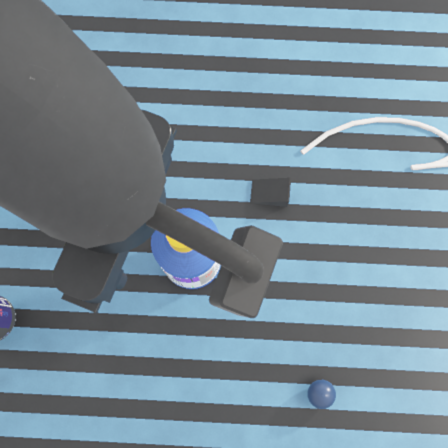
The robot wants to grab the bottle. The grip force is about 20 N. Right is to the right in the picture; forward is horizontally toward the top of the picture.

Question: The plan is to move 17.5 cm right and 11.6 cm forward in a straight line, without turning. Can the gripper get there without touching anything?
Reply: Yes.
